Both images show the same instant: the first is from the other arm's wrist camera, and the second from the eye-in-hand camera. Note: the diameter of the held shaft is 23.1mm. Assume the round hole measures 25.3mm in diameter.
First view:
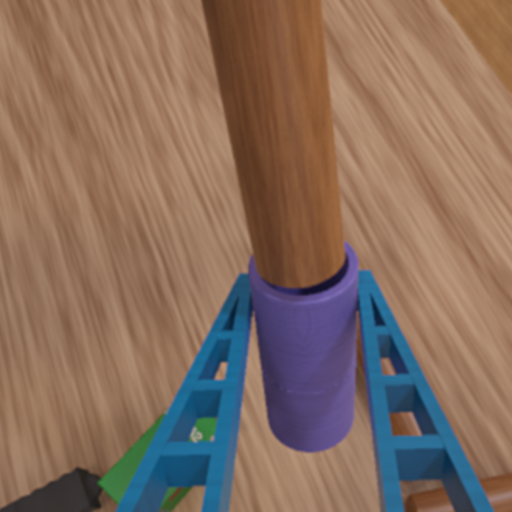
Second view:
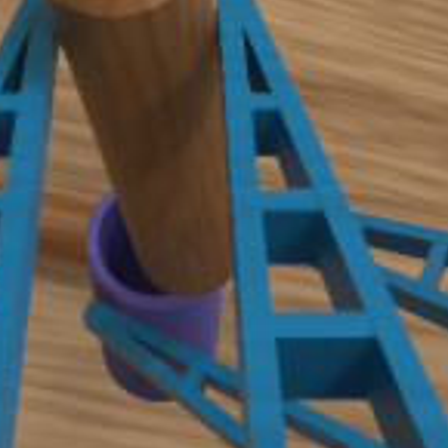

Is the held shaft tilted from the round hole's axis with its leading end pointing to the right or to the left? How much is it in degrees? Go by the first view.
4° right
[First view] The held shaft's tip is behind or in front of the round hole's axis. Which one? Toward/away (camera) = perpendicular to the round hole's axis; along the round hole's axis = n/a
in front
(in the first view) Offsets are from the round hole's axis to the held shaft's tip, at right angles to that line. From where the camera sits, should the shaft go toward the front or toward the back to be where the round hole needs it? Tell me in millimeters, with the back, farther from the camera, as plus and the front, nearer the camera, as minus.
+8.8 mm
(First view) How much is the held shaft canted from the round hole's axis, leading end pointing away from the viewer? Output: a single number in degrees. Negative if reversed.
-4
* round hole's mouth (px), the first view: (303, 262)
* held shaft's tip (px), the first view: (301, 263)
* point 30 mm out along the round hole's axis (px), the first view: (298, 171)
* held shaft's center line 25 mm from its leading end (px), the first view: (288, 179)
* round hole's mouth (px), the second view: (155, 237)
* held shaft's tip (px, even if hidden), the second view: (191, 244)
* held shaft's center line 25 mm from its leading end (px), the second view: (180, 198)
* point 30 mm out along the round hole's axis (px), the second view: (153, 178)
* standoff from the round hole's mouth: 7.6 mm
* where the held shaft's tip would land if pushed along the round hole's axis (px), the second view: (191, 257)
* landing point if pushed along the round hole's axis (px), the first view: (302, 285)
